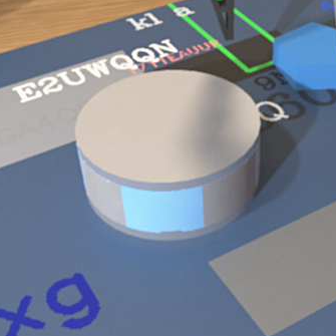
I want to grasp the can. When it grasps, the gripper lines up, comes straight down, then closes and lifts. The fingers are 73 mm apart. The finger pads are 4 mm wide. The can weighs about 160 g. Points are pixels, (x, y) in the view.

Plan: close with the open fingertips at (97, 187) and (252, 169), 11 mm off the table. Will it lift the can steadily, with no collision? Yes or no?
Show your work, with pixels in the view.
Way in: a finger hits the can at (79, 148).
Answer: No
